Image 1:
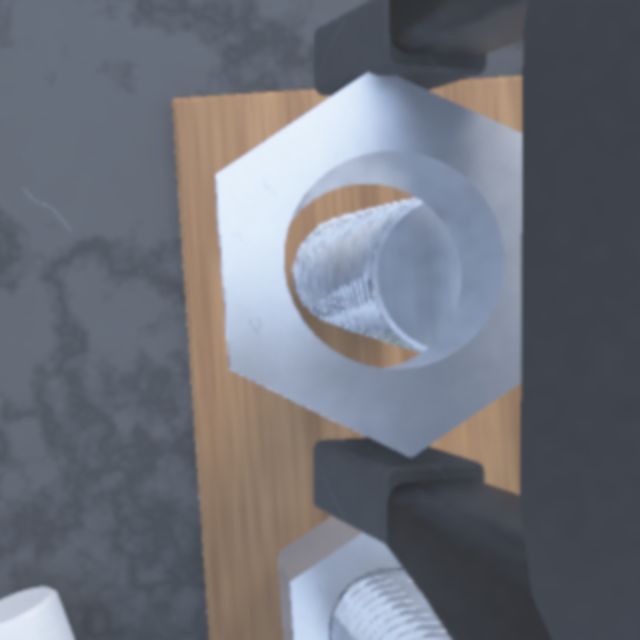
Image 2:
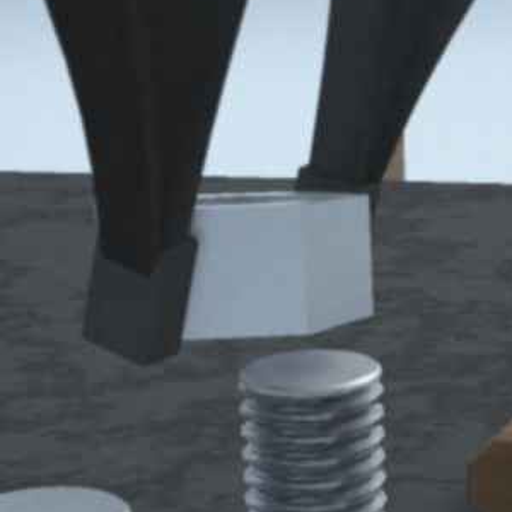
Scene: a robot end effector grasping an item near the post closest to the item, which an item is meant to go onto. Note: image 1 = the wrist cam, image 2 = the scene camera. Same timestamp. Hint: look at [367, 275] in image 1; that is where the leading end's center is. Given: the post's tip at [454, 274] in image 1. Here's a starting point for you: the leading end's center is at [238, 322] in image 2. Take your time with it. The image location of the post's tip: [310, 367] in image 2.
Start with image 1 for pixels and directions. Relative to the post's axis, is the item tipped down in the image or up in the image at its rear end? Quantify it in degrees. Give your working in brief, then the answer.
Leading end at [367, 275]
20 mm back along its center line: [393, 259]
If it were straight, that would be at [405, 276]
The difference has a component of 17.8 px up in the image
At about 8.85 px/mm, that's 17.8 / 8.85 = 2.0 mm
Its rear end leans asin(2.0 / 20) = 6° that way, so its leading end points down in the image
=> 6 degrees up

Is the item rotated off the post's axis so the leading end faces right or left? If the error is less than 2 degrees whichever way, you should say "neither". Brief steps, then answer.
Leading end at [367, 275]
20 mm back along its center line: [393, 259]
If it were straight, that would be at [405, 276]
The difference has a component of 11.8 px left
At about 8.79 px/mm, that's 11.8 / 8.79 = 1.3 mm
Its rear end leans asin(1.3 / 20) = 4° that way, so its leading end points right
=> right

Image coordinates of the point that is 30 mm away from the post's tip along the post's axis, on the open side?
[536, 276]

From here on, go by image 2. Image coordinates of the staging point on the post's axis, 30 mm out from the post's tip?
[302, 186]

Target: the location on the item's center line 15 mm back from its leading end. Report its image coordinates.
[234, 232]

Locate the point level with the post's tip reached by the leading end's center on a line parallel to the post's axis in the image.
[240, 359]

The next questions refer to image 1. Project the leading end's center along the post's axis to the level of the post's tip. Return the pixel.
[357, 275]
